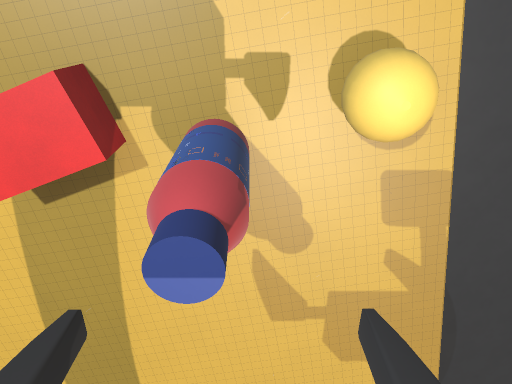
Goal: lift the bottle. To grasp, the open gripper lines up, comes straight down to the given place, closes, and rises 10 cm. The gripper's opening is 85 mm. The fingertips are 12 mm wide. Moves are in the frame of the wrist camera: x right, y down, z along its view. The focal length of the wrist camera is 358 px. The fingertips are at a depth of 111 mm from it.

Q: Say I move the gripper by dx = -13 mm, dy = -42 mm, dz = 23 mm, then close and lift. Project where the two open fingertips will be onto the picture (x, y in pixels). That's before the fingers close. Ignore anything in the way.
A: (78, 186) and (307, 187)

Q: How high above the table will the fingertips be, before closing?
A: 98 mm

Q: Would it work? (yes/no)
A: no
